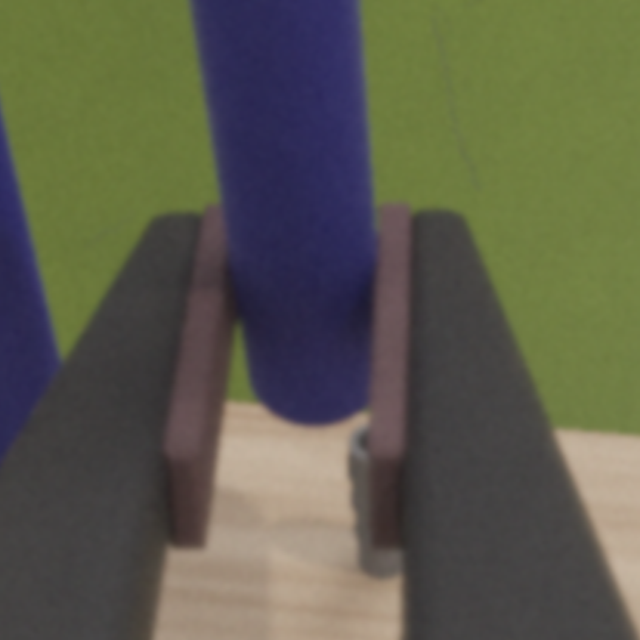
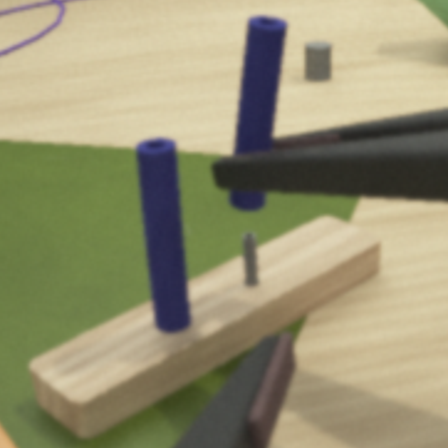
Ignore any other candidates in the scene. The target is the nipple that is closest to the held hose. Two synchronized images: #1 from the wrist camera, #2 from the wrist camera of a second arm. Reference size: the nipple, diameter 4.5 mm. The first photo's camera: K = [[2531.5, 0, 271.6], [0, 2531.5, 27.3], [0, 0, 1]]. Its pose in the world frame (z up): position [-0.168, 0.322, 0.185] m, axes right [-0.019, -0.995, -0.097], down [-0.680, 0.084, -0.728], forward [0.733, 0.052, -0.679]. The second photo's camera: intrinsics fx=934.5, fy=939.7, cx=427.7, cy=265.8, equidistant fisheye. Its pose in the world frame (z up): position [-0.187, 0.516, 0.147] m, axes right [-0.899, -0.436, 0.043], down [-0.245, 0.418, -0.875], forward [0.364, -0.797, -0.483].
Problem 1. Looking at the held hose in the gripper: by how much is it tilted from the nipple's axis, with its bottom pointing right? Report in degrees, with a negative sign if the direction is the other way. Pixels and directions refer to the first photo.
-1
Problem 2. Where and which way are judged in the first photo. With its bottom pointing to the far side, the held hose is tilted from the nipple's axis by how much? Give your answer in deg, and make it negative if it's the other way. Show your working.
If it were straight, the held hose would be seen about 40° from end-on
It's seen about 31° from end-on
Its upper end leans 40 - 31 = 9° to the near side, so its bottom points to the far side
Answer: 9
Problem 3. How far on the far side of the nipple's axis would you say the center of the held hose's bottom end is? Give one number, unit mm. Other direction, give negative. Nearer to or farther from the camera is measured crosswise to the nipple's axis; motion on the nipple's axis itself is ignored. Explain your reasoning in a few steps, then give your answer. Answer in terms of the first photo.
The first photo: bottom at x=316, y=369, nipple at x=370, y=440
The second photo: bottom at x=246, y=202, nipple at x=249, y=235
Let g be the gap along the axis, d the offset away from the first photo's camera, and s the offset to the right in the first photo
s ≈ -3.4 mm
In the first photo it looks 5.6 mm out along the axis: 0.61 g + 0.79 d + 0.01 s = 5.6
In the second photo it looks 8.8 mm out along the axis: 0.89 g + 0.25 d + 0.38 s = 8.8
Solving: g = 11.9 mm, d = -2.1 mm
Answer: -2.1
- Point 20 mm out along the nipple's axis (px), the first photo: x=351, y=270
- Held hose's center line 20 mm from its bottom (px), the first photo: x=299, y=217
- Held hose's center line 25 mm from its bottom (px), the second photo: x=256, y=118
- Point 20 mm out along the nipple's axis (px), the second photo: x=246, y=169
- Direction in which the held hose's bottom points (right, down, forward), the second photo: [-0.19, 0.84, 0.51]
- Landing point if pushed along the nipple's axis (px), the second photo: x=248, y=241
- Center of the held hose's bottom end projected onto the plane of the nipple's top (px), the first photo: x=329, y=467
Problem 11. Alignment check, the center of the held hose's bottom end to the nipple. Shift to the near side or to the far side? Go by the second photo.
Far side
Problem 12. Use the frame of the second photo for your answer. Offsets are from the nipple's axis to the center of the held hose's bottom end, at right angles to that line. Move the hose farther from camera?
Yes
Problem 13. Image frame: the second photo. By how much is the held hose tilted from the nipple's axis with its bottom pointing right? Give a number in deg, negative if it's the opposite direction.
-8
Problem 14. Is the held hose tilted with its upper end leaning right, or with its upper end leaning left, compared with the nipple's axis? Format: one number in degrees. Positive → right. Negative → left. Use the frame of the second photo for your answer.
8
